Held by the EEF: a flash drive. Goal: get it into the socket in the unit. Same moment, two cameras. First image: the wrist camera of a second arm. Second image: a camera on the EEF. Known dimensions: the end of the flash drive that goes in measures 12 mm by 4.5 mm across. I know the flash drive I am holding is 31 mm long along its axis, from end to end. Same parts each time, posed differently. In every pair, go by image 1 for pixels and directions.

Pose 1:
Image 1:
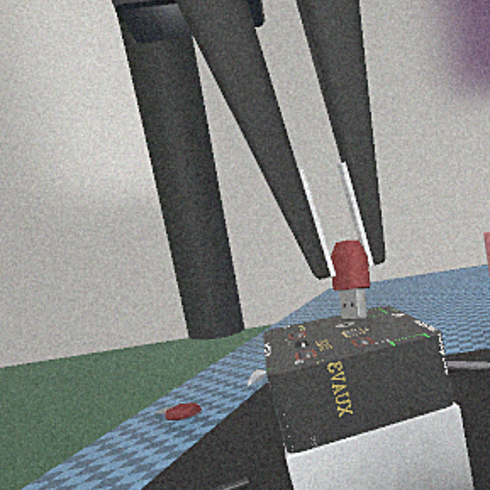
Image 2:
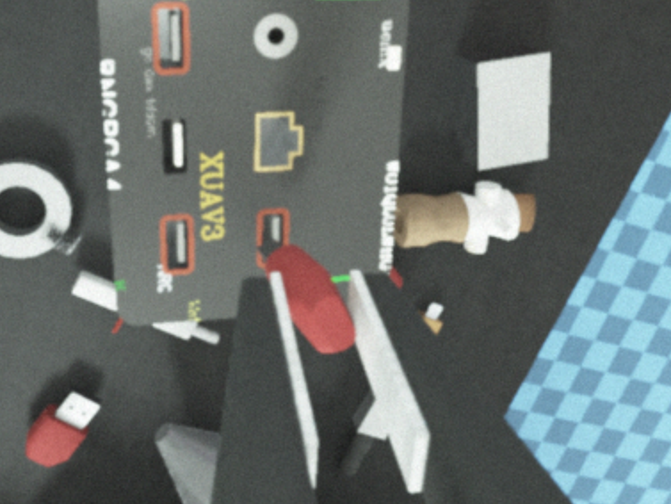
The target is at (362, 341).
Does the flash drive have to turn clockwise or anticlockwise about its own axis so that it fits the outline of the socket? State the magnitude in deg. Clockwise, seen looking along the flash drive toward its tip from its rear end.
26.2 degrees clockwise
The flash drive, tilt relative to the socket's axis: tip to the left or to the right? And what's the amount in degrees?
6.3 degrees left
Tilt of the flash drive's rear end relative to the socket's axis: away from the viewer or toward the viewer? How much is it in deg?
8.1 degrees away
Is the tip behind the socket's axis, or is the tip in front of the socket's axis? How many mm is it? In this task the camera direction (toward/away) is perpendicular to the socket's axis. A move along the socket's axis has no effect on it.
1.3 mm in front

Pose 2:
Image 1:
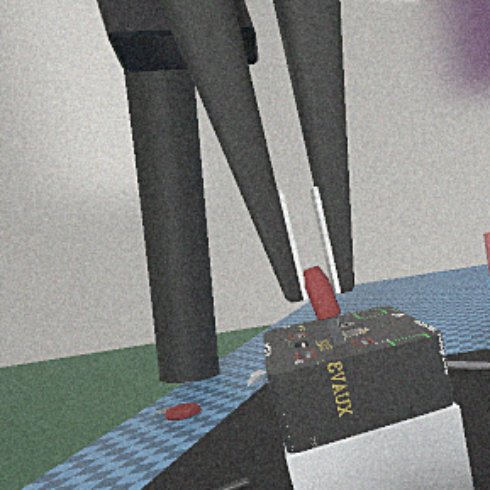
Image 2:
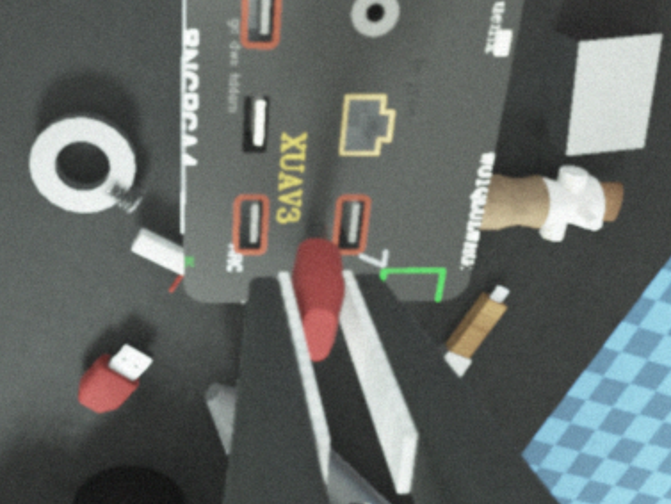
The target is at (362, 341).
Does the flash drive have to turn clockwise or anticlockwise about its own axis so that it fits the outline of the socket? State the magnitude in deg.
6.4 degrees anticlockwise
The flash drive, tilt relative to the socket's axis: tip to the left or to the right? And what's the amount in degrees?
8.5 degrees right
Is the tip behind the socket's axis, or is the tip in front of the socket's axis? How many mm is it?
4.9 mm in front

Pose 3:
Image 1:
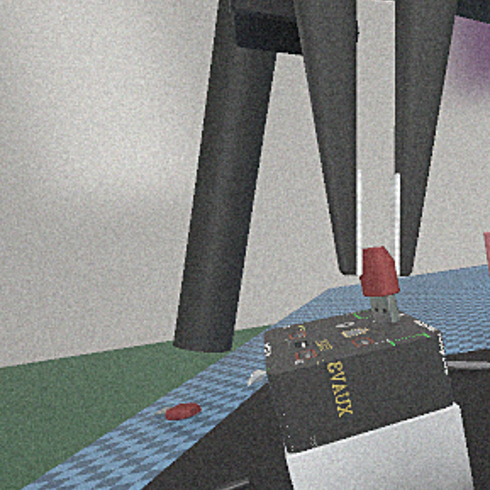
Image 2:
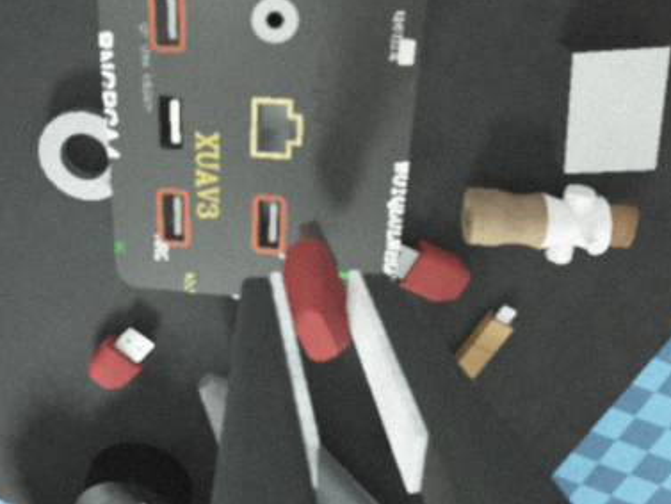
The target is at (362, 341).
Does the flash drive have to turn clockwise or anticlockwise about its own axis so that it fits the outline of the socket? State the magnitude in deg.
26.3 degrees clockwise
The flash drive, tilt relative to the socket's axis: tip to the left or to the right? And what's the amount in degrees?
0.0 degrees
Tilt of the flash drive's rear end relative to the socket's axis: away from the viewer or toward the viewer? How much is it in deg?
0.0 degrees
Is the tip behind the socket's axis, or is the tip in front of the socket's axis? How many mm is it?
1.2 mm behind
